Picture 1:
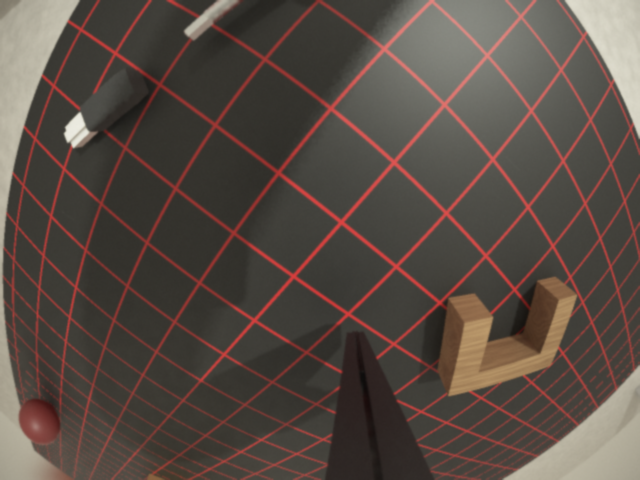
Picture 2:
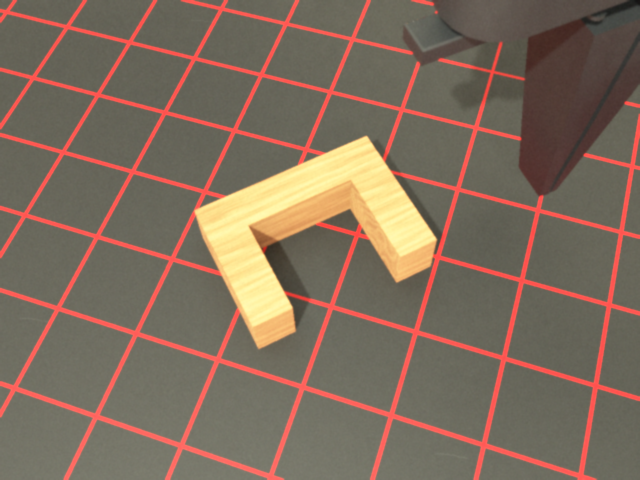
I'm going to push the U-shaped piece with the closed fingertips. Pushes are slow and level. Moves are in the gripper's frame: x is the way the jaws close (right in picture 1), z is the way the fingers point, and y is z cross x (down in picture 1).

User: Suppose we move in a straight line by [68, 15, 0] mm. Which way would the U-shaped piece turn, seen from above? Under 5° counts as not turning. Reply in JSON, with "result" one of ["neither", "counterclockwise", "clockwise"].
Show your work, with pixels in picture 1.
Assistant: The push goes from [354, 342] to [484, 348].
In picture 1, it goes mostly right.
The center of mass is at [505, 344]. Projected to the push's height, it's at [509, 349].
The push's line passes through the center of mass.
Pushing right, through the center of mass, slides it with almost no turn.
Answer: {"result": "neither"}

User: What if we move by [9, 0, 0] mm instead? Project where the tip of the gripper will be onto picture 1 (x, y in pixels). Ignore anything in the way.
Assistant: [375, 341]
